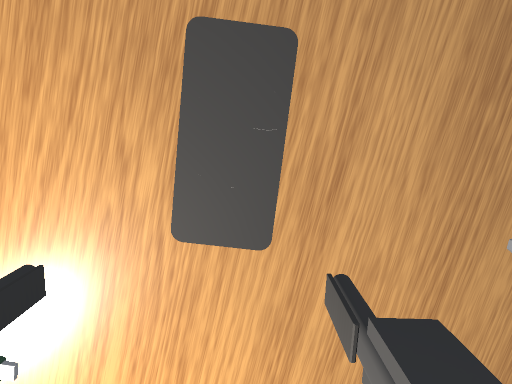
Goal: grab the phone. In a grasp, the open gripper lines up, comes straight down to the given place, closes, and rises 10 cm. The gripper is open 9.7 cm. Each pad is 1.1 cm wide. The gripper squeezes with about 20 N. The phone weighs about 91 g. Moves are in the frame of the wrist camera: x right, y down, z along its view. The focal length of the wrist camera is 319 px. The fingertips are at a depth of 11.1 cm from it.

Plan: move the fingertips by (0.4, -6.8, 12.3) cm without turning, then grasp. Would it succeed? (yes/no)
yes
